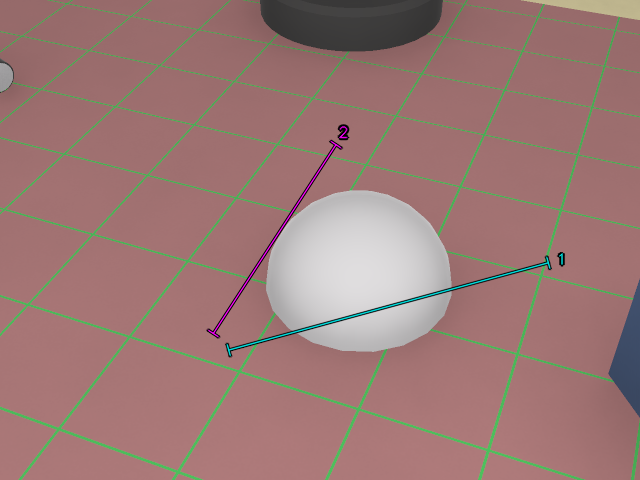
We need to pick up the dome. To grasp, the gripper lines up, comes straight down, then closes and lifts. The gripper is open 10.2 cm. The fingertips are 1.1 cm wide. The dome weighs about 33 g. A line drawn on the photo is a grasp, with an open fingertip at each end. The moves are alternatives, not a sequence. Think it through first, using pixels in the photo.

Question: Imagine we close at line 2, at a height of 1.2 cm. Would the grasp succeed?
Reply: Open fingertips: (213, 333) and (335, 144)
Way in: clear.
The fingers overlap it by 0.8 cm from their tips.
They only catch its edge, so the first finger pushes it aside.
Answer: No

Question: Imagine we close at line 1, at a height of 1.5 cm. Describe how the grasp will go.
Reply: Open fingertips: (228, 350) and (548, 262)
Way in: clear.
The fingers overlap it by 0.6 cm from their tips.
They only catch its edge, so the first finger pushes it aside.
Answer: A finger catches its edge, and pushes it aside.
